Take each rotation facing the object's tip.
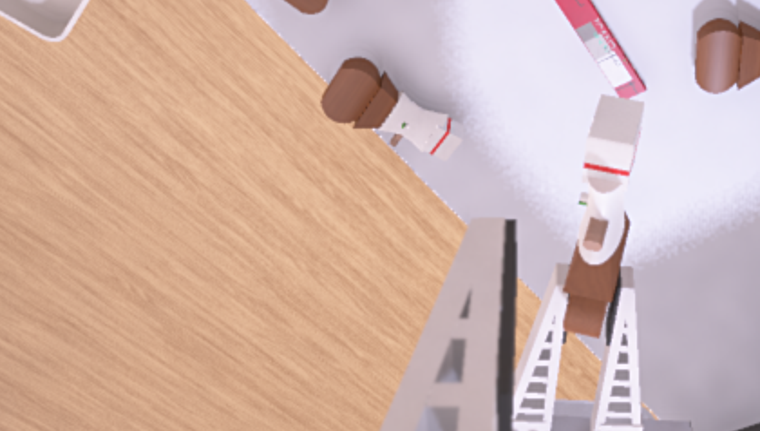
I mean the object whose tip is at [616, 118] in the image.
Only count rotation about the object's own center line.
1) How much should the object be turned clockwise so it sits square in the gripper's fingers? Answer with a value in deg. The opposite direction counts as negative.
-13
